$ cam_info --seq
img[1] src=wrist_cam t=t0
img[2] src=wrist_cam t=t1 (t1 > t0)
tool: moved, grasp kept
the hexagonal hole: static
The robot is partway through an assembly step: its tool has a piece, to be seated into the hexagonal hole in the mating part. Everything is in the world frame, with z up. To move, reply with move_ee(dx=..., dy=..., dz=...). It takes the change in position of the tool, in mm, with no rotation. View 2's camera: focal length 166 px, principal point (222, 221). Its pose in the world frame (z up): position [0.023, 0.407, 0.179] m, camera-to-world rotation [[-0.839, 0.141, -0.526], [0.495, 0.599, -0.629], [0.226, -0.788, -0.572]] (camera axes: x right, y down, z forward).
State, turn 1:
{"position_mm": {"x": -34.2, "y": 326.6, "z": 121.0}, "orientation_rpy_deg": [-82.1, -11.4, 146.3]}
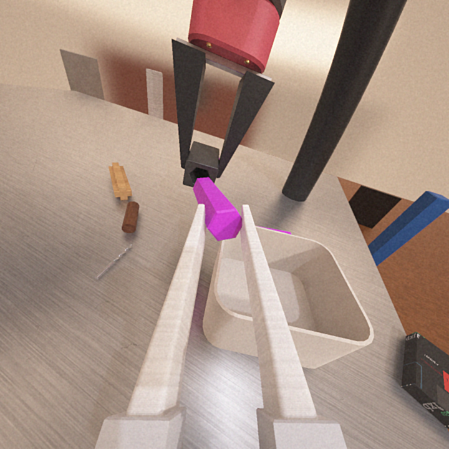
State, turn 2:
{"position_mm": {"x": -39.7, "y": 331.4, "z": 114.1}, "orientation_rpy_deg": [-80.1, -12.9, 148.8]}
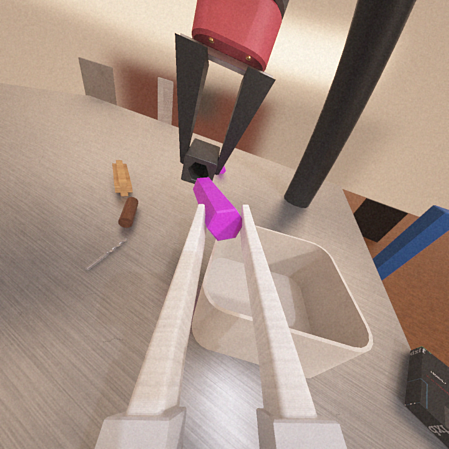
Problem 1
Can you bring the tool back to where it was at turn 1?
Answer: move_ee(dx=5.5, dy=-4.8, dz=6.9)
